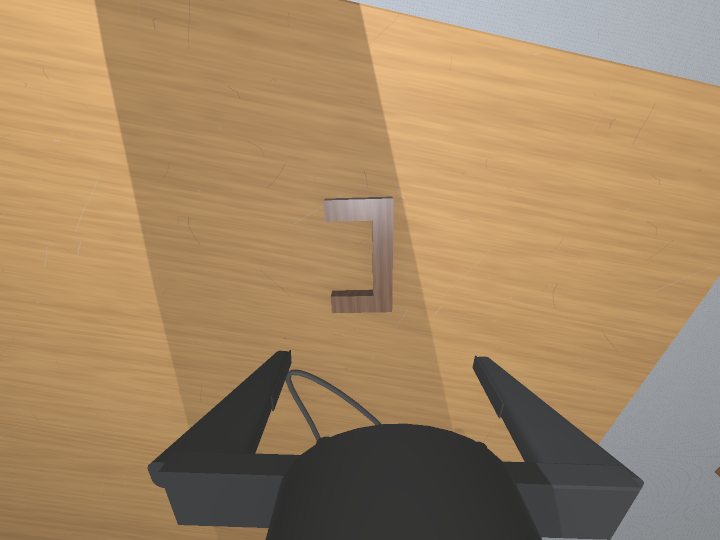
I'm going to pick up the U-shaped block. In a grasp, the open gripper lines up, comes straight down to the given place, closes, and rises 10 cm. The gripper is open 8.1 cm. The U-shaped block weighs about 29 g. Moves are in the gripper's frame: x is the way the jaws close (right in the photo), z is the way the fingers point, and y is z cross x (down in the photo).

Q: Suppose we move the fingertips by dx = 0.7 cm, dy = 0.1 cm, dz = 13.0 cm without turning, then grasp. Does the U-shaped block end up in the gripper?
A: No

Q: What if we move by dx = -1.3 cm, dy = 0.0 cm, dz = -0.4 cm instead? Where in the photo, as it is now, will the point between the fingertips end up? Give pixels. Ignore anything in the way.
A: [352, 363]

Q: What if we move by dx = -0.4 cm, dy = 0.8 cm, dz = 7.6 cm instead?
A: [369, 297]

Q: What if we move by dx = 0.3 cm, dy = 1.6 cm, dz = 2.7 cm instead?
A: [383, 351]

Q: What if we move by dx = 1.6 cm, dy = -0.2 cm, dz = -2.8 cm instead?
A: [432, 408]
